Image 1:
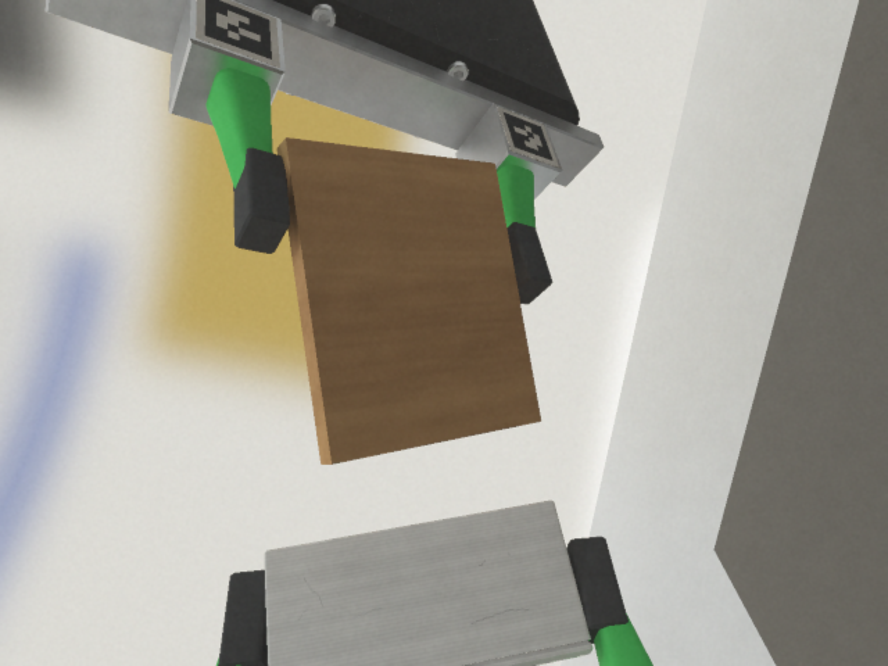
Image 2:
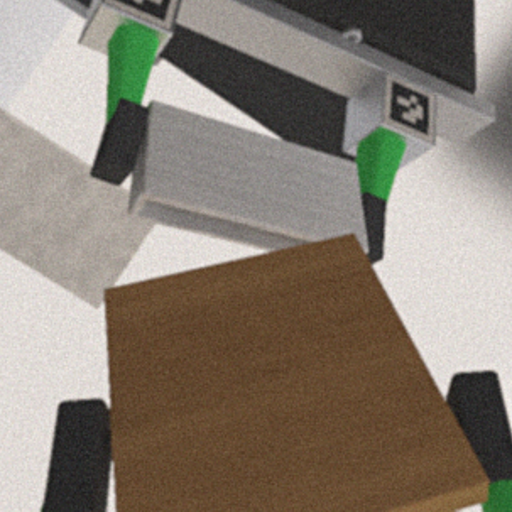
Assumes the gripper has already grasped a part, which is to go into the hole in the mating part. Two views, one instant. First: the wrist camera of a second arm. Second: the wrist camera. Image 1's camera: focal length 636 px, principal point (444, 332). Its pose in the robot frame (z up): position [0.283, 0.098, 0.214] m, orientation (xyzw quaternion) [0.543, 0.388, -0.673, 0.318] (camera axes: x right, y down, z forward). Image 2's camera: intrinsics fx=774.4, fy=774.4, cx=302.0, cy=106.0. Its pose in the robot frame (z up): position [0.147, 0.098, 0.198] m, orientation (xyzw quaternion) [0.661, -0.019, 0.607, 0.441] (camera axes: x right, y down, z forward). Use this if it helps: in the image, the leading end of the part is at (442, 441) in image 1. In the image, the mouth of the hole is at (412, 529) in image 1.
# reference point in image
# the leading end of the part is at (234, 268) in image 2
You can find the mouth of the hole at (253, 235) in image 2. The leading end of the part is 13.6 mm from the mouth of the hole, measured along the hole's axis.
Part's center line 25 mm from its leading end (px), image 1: (421, 311)
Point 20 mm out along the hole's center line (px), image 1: (397, 430)
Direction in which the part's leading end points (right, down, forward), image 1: [0.16, 0.98, -0.11]
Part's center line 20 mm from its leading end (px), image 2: (255, 341)
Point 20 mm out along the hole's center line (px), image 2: (256, 322)
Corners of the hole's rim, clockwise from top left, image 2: (147, 199), (359, 254), (345, 267), (136, 215)
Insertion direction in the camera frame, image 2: [-0.07, -0.73, 0.68]
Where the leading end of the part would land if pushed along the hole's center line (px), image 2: (233, 209)
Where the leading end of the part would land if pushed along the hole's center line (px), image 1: (456, 513)
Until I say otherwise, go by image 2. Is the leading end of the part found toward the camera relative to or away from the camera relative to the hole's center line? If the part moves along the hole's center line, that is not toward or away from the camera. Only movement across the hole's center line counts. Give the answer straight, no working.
Toward
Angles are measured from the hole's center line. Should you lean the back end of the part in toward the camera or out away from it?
away
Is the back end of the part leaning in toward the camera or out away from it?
toward
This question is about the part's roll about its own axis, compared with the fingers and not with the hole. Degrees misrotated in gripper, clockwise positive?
-2.0°
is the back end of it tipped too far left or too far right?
right
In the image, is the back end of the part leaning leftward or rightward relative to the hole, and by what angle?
Rightward, 10.4°
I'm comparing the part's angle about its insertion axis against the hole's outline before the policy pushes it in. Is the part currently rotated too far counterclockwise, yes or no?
Yes.
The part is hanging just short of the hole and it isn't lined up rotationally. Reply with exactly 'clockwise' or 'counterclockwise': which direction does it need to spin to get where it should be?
clockwise
